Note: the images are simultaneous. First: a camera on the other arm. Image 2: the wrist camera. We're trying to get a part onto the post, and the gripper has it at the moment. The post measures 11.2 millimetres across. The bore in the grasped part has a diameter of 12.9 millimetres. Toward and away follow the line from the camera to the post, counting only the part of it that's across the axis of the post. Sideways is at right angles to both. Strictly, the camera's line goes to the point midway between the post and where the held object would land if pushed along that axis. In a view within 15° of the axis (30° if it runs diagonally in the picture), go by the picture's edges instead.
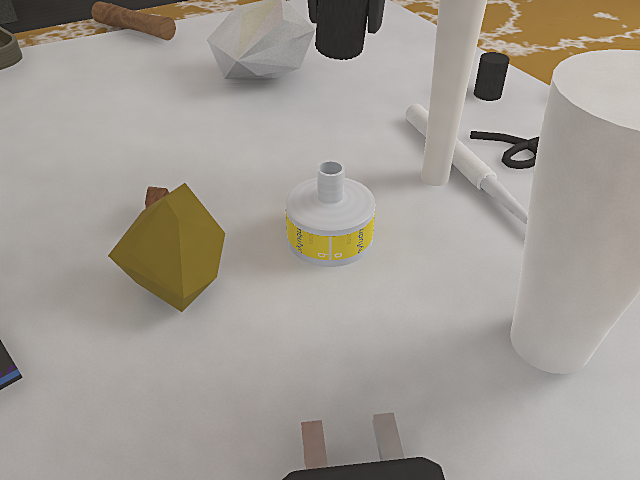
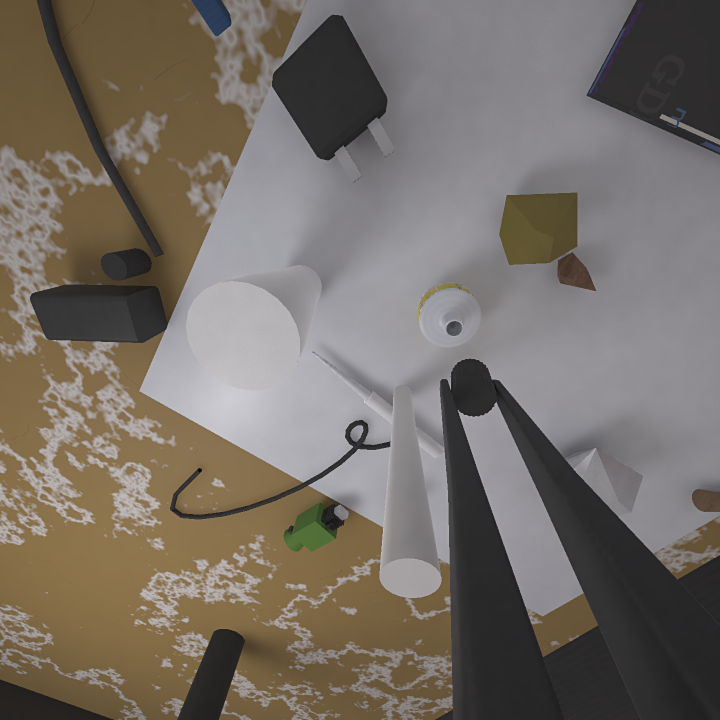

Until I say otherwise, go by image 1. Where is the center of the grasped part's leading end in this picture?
(339, 46)
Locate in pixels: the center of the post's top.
(330, 167)
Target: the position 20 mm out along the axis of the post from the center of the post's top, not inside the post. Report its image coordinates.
(331, 124)
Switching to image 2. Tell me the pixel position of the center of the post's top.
(454, 328)
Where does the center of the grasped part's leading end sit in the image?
(469, 376)
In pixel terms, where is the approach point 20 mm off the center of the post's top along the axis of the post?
(460, 341)
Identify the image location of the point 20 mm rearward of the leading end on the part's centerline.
(473, 393)
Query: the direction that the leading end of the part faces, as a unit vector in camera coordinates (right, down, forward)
[0.23, -0.30, 0.93]
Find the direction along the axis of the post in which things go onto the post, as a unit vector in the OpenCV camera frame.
[0.09, -0.42, 0.90]
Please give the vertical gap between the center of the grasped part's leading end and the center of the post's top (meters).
0.048 m
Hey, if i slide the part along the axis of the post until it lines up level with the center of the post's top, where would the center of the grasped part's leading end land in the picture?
(453, 338)
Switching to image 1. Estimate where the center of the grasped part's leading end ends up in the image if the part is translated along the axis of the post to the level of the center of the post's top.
(336, 160)
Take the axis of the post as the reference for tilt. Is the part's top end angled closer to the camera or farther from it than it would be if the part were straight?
It's angled closer to the camera.
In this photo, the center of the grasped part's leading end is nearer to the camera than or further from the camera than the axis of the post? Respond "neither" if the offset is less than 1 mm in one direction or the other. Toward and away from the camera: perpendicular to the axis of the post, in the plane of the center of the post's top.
Further
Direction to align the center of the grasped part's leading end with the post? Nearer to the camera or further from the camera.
Nearer
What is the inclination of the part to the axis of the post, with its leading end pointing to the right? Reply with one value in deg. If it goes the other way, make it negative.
-4
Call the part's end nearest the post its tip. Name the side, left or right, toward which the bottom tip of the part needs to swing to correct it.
right
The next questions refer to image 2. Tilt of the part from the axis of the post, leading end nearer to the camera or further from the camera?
Further
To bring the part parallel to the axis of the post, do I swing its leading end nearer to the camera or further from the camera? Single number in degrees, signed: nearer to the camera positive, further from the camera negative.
+10
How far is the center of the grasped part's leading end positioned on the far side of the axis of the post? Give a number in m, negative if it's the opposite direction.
+0.006
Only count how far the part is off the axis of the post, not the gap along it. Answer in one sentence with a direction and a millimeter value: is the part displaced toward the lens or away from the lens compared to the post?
It is displaced 6 mm away from the lens.
